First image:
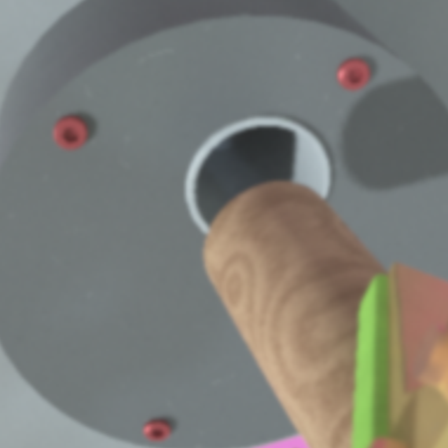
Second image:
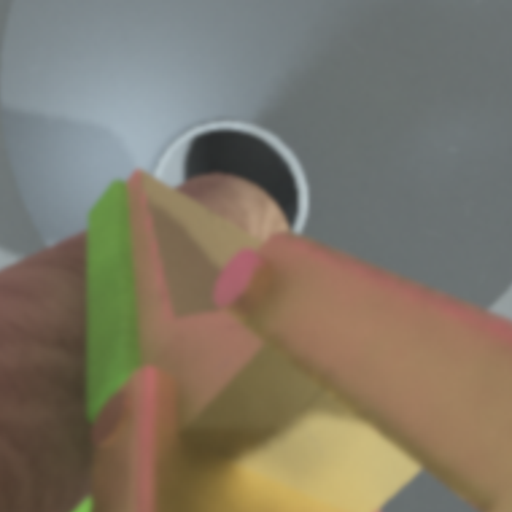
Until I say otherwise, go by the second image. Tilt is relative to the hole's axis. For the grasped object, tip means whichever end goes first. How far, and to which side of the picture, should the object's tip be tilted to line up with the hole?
6° to the left
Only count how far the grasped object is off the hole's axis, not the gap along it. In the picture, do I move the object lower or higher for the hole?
Move it higher in the picture.
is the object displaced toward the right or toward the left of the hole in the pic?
toward the right
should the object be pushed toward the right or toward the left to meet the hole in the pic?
toward the left
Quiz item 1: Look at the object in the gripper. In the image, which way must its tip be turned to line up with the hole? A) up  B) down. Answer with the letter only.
A
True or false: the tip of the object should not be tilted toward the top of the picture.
False
